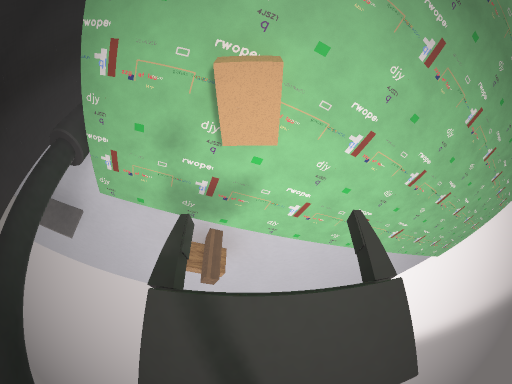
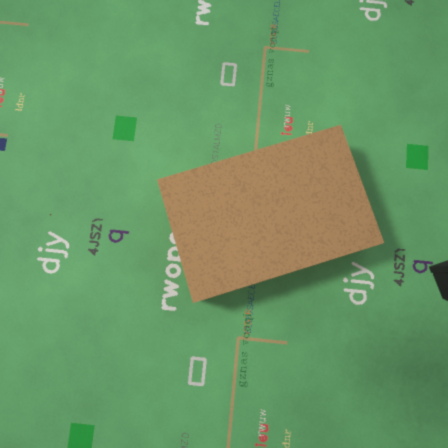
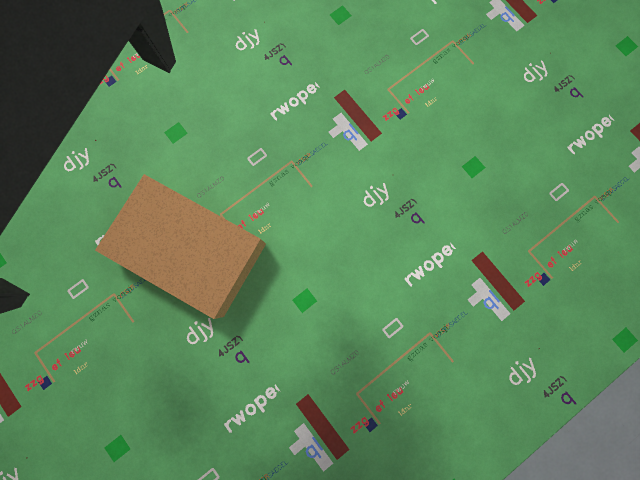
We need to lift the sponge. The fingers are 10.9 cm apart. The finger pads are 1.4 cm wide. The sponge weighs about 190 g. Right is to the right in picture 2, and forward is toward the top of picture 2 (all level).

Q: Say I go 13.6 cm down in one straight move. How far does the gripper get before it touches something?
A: All the way
